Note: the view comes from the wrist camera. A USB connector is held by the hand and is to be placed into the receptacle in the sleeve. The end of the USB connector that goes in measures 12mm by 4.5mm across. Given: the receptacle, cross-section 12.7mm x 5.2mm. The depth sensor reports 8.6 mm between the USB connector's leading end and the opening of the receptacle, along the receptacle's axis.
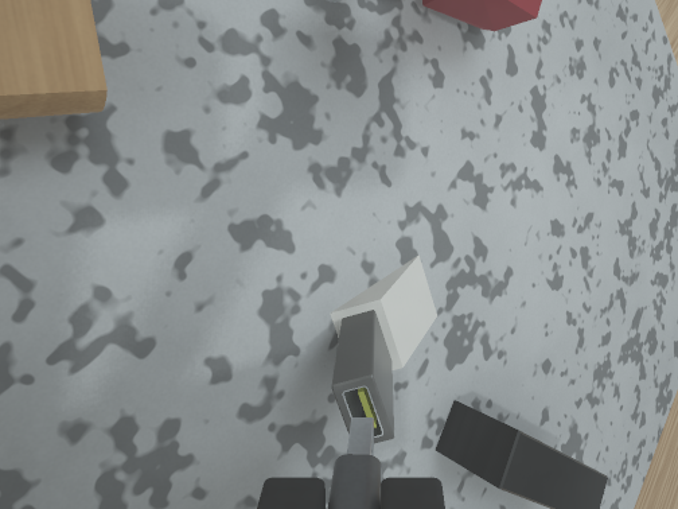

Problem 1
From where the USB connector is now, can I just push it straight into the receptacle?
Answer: Not yet. Roll the USB connector 17° counterclockwise, as seen from its rear end. Then push it straight in.
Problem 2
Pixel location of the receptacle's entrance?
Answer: (363, 413)
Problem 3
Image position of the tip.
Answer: (362, 442)
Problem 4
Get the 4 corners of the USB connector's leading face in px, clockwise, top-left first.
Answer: (351, 416), (373, 416), (374, 466), (352, 466)
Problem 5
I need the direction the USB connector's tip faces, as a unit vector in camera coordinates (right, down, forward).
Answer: [0.03, -0.25, 0.97]
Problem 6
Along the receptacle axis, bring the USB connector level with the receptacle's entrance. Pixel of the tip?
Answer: (364, 413)
